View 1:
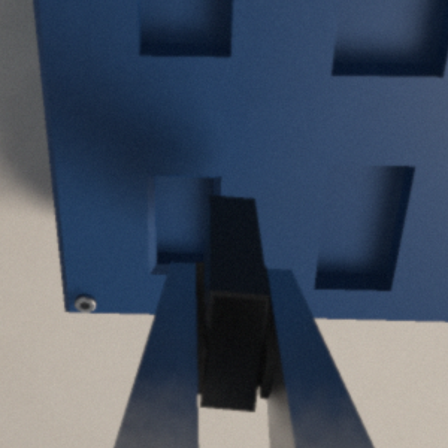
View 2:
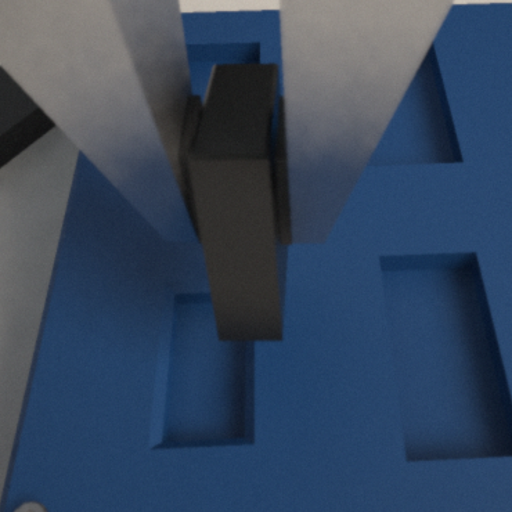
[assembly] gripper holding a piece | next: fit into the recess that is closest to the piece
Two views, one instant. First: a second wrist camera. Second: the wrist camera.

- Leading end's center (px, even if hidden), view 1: [227, 244]
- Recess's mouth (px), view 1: [183, 227]
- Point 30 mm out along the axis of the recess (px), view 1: [181, 345]
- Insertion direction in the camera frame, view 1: [0.04, -0.48, 0.88]
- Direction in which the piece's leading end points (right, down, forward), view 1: [0.05, -0.27, 0.96]
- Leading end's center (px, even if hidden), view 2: [256, 285]
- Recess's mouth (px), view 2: [206, 356]
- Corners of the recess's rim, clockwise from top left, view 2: [173, 289], [246, 286], [244, 434], [159, 438]
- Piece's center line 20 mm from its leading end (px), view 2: [245, 181]
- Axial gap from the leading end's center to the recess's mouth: 11.0 mm
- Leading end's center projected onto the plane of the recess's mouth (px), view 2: [261, 320]
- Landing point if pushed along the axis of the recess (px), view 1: [225, 207]

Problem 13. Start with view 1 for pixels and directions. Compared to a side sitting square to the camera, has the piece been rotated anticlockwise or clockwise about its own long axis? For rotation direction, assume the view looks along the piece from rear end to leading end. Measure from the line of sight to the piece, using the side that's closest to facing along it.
Clockwise

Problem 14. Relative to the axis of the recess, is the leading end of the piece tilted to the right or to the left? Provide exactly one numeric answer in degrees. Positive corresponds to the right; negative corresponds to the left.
0

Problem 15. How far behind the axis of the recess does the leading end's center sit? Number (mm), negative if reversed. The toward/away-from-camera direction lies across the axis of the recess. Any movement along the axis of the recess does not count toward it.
-5.6

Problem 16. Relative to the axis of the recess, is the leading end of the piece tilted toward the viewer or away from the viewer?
Away

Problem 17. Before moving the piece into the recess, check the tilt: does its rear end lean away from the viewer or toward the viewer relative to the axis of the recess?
Toward

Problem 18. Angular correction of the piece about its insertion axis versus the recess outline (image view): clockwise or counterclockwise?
counterclockwise

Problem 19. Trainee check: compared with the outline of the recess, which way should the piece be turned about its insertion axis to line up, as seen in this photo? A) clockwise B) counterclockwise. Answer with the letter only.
B
